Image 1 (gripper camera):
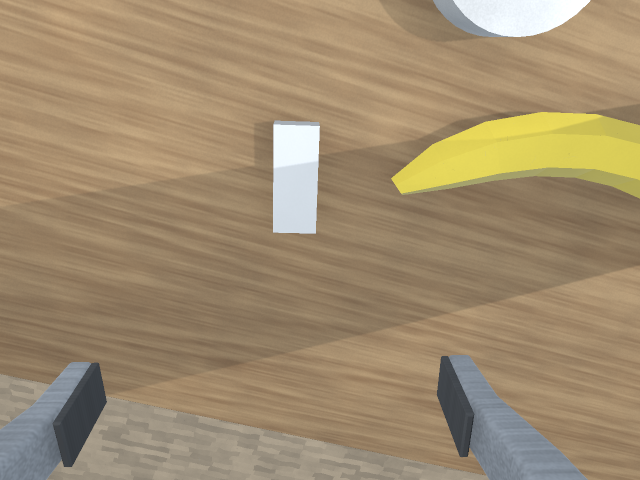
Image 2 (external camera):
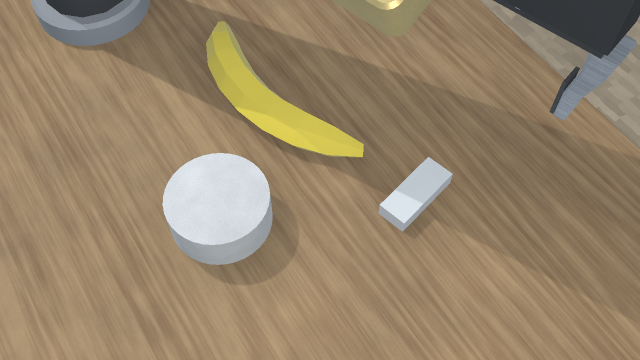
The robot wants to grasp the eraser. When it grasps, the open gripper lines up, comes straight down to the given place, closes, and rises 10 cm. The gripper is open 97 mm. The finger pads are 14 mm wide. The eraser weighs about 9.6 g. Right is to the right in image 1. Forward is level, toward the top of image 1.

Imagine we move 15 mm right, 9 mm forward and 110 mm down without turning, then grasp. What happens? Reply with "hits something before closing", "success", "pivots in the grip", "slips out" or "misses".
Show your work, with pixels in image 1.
Open fingertips: (216, 220) and (413, 218)
Their height above the table: 6 mm
Way in: clear.
The fingers overlap it by 5 mm from their tips.
Width at the pads: 21 mm
Once gripped, the pads press on it about 5° from head-on.
Weight: about 9.6 g
Center of mass: (295, 178), 21 mm horizontally from the middle of where it's gripped
The pads can hold that.
Answer: success

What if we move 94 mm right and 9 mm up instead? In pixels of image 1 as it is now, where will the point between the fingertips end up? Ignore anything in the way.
(607, 391)
